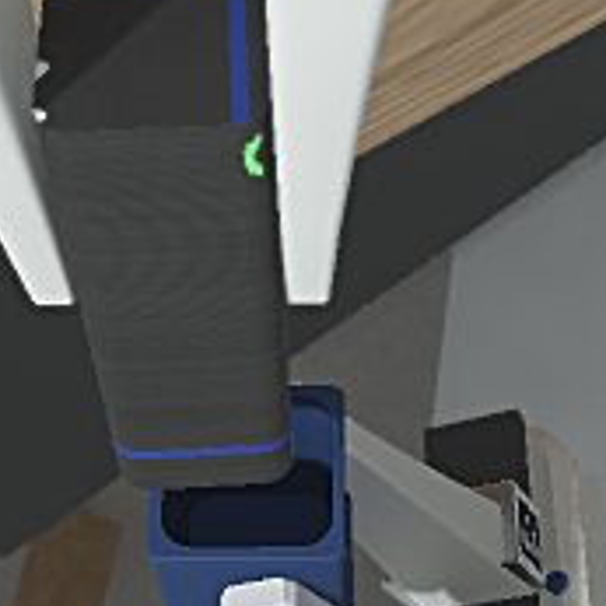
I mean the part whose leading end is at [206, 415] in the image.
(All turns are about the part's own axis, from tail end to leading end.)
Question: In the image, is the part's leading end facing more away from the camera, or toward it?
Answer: away

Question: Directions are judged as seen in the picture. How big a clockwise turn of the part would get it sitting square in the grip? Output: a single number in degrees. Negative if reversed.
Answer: 3

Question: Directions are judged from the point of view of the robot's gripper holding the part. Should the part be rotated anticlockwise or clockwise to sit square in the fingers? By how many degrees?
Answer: 3° clockwise

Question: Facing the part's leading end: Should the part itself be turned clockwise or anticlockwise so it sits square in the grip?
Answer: anticlockwise
